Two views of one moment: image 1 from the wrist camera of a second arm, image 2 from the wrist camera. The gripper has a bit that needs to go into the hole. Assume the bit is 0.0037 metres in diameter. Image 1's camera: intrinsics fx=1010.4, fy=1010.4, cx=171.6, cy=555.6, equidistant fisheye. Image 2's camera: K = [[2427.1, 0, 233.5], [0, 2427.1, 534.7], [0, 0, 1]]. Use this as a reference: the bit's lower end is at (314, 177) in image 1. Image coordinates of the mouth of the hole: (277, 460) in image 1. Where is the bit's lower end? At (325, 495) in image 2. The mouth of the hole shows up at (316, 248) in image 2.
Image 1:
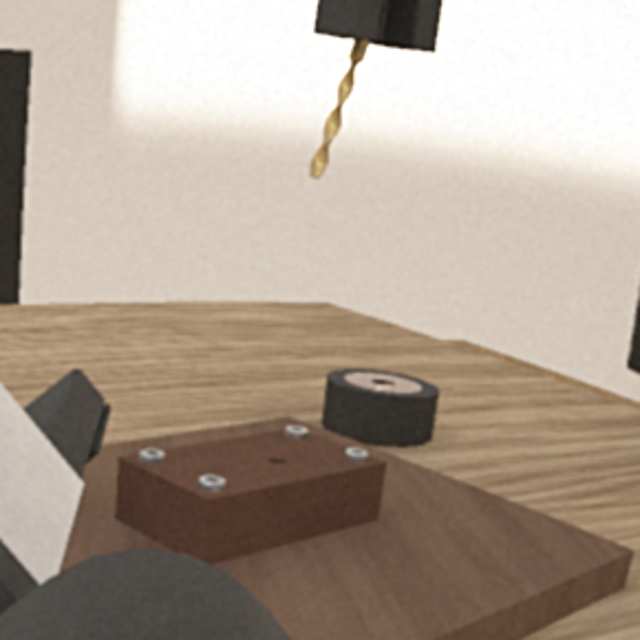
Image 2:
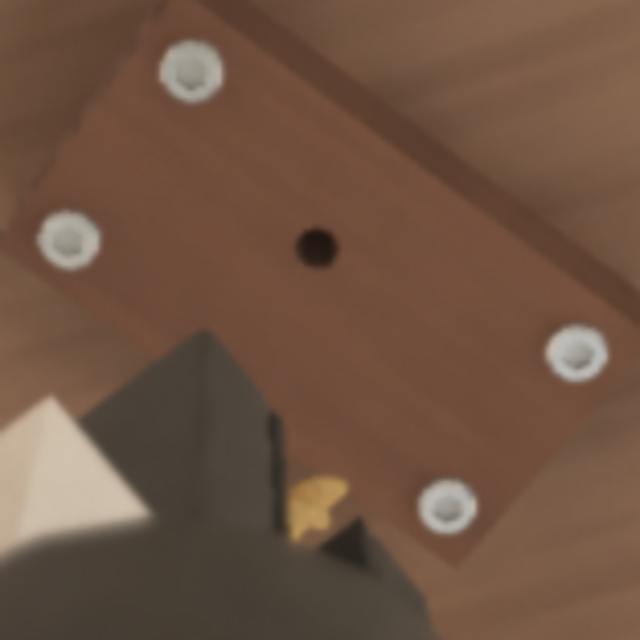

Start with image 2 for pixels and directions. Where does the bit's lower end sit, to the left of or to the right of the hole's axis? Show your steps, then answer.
Leading end at (325, 495), hole at (316, 248)
Gap along the axis ≈ 67.3 mm
Pushed straight in, it lands at (341, 228)
Its miss has a component of 23.2 px to the right
Scale that way ≈ 10.09 px/mm
Offset = 23.2 / 10.09 = 2.3 mm
So: Right
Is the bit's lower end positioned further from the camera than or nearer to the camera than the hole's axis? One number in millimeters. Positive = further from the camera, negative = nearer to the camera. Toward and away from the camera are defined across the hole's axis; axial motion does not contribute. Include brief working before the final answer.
Image 2: leading end at (325, 495), hole at (316, 248)
Image 1: leading end at (314, 177), hole at (277, 460)
Let g be the gap along the axis, d the offset away from image 2's camera, and s the offset to the right in image 2
s ≈ 2.3 mm
In image 2 it looks 17.9 mm out along the axis: 0.3 g + 0.95 d - 0.02 s = 17.9
In image 1 it looks 63.5 mm out along the axis: 0.96 g + 0.06 d - 0.29 s = 63.5
Solving: g = 67.0 mm, d = -2.3 mm
So: -2.3
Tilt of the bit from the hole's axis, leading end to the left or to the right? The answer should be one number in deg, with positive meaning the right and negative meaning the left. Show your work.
Leading end at (325, 495)
10 mm back along its center line: (295, 520)
If it were straight, that would be at (321, 551)
The difference has a component of 28.9 px to the left
At about 14.34 px/mm, that's 28.9 / 14.34 = 2.0 mm
Its rear end leans asin(2.0 / 10) = 12° that way, so its leading end points to the right
So: +12
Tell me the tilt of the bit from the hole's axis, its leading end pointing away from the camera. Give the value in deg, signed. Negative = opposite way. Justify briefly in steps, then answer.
Leading end at (325, 495)
10 mm back along its center line: (295, 520)
If it were straight, that would be at (321, 551)
The difference has a component of 25.7 px nearer to the camera
At about 13.08 px/mm, that's 25.7 / 13.08 = 2.0 mm
Its rear end leans asin(2.0 / 10) = 12° that way, so its leading end points further from the camera
So: +12
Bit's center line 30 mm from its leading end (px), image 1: (357, 55)
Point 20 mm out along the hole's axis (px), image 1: (286, 379)
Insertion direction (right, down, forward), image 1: [-0.07, 0.92, 0.39]
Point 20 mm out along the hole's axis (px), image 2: (310, 314)
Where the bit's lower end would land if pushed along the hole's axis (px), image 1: (284, 465)
